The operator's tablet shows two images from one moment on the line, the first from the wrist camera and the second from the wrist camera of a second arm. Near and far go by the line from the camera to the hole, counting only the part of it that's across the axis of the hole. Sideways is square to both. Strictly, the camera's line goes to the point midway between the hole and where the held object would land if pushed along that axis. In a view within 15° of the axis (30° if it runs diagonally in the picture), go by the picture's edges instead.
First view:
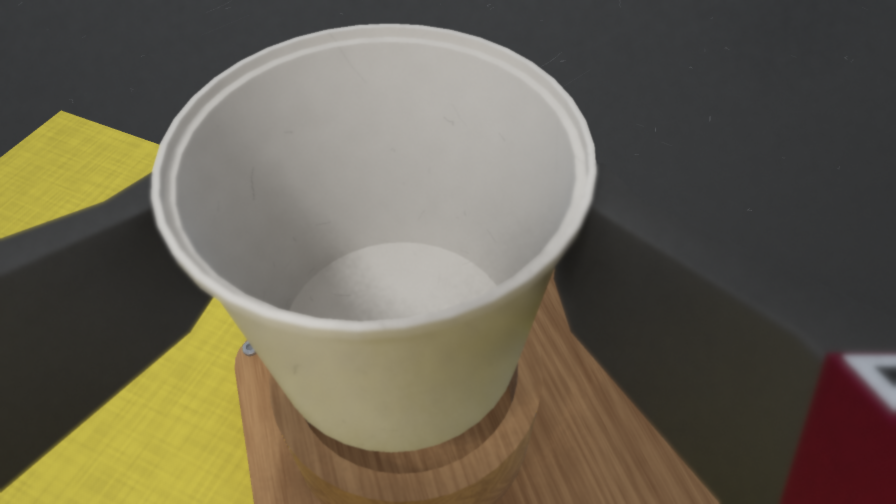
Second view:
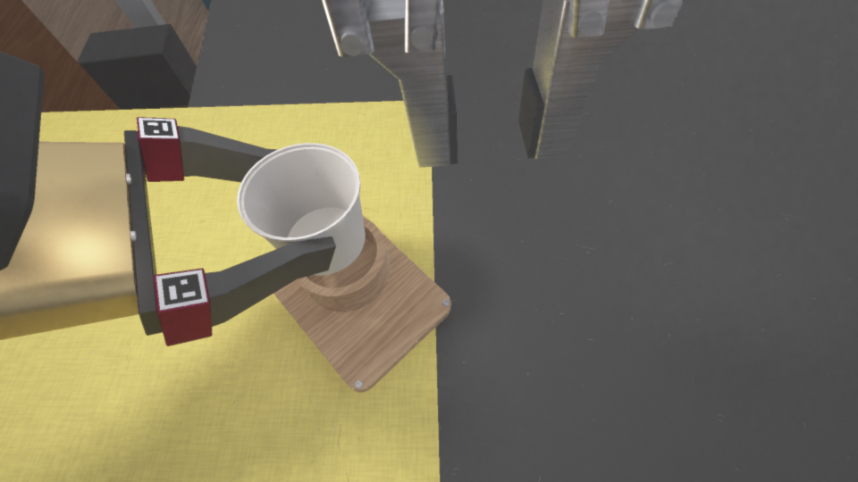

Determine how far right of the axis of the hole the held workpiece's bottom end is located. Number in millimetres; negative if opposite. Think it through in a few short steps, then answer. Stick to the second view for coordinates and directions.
Lower end at [325, 239], hole at [338, 252]
Gap along the axis ≈ 19.1 mm
Pushed straight in, it lands at [332, 253]
Its miss has a component of 5.6 px left
Scale that way ≈ 1.5 px/mm
Offset = 5.6 / 1.5 = 3.7 mm
Final answer: -3.7

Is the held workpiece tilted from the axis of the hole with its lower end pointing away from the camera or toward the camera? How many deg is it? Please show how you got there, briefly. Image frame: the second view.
Lower end at [325, 239]
50 mm back along its center line: [301, 191]
If it were straight, that would be at [301, 191]
The difference has a component of 0.0 px toward the camera
At about 1.45 px/mm, that's 0.0 / 1.45 = 0.0 mm
Its upper end leans asin(0.0 / 50) = 0° that way
Final answer: 0 degrees
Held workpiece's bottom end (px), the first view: [398, 334]
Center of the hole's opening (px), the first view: [406, 362]
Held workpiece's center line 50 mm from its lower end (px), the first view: [378, 160]
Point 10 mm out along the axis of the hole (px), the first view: [404, 340]
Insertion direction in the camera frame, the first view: [0.00, 0.63, 0.78]
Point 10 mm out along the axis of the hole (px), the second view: [334, 245]
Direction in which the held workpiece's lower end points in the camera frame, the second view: [0.03, 0.50, 0.86]
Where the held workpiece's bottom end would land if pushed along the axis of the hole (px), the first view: [403, 377]

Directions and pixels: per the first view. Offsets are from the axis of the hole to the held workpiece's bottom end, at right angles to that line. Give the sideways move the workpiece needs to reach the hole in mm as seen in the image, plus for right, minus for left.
+1.2 mm
